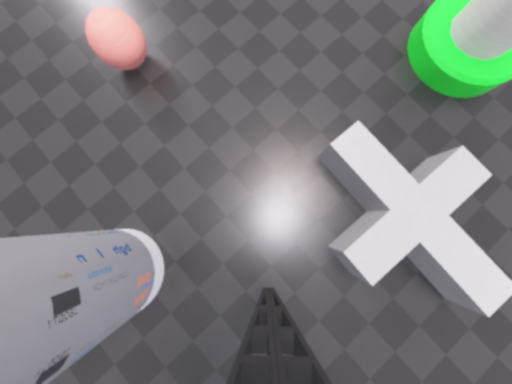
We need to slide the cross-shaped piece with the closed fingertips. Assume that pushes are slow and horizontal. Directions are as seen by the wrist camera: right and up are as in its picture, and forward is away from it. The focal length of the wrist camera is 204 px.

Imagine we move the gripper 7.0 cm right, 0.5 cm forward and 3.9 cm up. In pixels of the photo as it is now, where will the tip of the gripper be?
[359, 240]

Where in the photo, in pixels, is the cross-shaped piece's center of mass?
[403, 213]

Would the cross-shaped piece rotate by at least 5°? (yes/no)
no

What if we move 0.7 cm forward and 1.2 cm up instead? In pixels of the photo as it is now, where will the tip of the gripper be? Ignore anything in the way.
[267, 274]

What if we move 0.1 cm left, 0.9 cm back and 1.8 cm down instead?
[267, 327]
